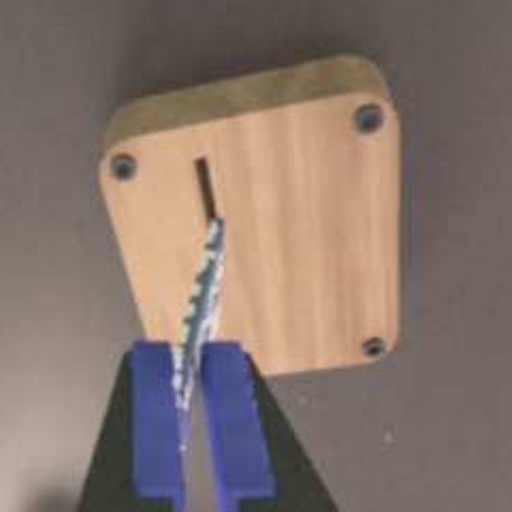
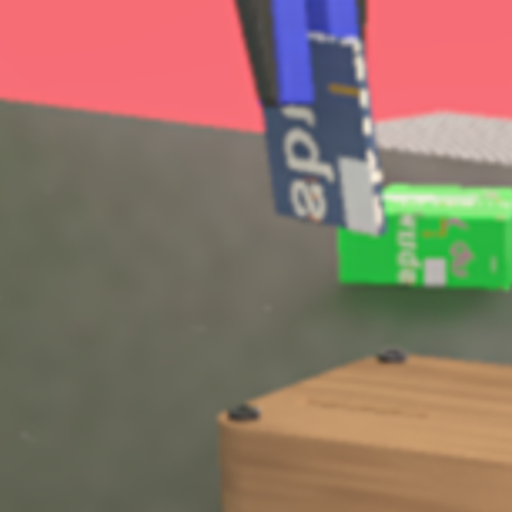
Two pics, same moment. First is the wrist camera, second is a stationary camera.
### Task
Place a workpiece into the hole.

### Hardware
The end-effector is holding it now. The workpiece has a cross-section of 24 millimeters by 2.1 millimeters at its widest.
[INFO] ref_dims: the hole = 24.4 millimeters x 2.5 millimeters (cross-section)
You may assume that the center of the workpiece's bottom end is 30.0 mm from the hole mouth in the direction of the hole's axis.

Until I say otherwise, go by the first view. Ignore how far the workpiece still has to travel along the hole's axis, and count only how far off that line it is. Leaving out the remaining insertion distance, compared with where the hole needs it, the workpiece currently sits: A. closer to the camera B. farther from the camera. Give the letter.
A
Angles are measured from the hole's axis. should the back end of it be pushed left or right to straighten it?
right
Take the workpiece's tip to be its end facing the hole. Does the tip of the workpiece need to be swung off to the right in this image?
No.
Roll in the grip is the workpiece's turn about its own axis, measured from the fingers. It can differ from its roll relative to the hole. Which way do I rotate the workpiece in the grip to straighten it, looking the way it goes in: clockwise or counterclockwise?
clockwise
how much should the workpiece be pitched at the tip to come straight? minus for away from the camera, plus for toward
-1.8°
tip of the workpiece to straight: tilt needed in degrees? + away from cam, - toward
+1.8°
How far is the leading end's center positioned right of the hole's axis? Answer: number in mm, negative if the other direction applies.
0.8
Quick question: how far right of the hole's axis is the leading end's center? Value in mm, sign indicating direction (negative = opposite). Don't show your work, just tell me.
0.8
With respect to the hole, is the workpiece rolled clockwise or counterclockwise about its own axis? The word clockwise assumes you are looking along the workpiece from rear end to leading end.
Clockwise
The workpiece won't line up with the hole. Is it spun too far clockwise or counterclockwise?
It's spun 12.6° too far clockwise.
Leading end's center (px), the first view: (215, 273)
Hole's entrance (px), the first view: (210, 211)
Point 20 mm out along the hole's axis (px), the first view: (211, 270)
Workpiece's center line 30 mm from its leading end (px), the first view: (181, 399)
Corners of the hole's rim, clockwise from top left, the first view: (194, 160), (206, 157), (224, 257), (213, 258)
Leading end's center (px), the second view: (330, 223)
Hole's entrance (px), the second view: (364, 407)
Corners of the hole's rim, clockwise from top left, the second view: (299, 401), (307, 398), (431, 413), (423, 416)
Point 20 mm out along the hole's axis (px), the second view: (361, 288)
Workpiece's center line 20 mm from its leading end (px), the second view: (315, 106)
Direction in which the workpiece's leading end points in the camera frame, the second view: [0.11, 0.90, 0.42]
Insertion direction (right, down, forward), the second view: [0.02, 0.96, 0.27]
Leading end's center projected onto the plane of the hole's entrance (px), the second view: (336, 400)
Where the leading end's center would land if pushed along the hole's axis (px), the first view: (213, 181)
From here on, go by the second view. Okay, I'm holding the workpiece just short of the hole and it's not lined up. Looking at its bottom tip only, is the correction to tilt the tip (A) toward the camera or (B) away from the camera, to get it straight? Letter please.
A
